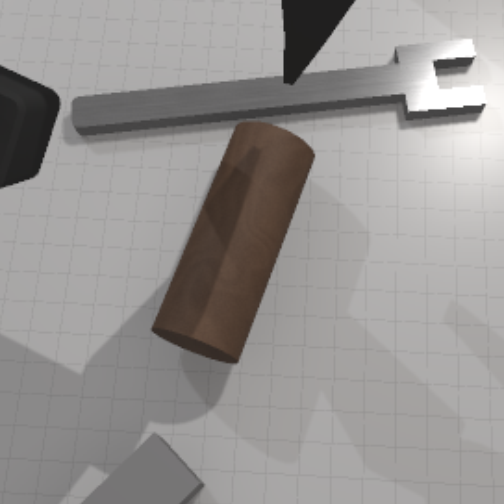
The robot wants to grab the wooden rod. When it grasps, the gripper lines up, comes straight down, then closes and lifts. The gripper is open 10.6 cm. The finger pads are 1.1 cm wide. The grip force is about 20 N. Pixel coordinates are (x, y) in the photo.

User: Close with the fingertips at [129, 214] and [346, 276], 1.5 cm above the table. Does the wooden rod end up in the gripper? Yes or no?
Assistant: Yes
